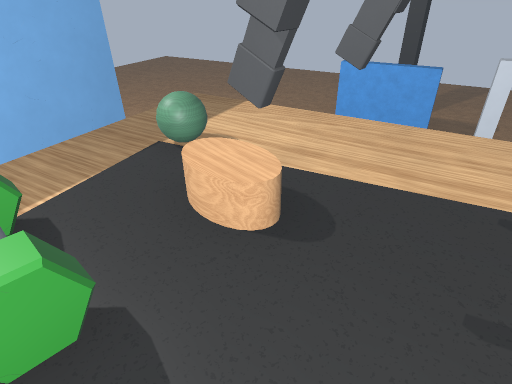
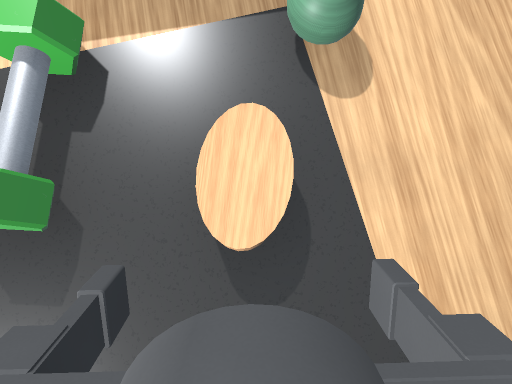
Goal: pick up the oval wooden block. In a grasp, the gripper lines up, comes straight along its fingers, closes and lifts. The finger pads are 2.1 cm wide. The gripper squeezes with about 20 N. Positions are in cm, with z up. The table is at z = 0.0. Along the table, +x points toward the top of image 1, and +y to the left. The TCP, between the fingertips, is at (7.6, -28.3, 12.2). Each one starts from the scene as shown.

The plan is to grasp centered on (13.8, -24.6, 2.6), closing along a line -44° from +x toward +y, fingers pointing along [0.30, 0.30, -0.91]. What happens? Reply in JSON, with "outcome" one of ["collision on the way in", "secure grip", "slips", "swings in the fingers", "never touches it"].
{"outcome": "collision on the way in"}

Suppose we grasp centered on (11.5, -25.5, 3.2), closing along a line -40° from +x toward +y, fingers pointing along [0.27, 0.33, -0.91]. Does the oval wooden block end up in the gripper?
Yes.

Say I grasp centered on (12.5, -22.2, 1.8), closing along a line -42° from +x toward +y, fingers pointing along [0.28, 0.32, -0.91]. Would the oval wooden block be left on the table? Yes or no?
No

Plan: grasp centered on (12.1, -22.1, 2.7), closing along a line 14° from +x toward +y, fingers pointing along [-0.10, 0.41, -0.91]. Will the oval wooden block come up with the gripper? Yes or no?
Yes

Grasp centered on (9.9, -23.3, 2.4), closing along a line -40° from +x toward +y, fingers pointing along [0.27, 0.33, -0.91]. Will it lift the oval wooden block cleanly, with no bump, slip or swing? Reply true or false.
true

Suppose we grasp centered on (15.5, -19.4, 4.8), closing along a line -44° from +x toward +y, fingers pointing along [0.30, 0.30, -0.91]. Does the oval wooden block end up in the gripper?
No.

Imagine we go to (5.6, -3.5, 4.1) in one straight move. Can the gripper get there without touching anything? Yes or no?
Yes

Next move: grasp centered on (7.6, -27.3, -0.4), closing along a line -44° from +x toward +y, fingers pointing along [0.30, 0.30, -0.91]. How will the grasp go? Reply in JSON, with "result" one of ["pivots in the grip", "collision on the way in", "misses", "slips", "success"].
{"result": "collision on the way in"}

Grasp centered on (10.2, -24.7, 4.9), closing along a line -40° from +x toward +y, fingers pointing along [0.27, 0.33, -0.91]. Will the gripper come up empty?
Yes

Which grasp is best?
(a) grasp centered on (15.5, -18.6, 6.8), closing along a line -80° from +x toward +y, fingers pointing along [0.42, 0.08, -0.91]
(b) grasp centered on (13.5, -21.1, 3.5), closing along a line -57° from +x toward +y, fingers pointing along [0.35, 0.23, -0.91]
(b)
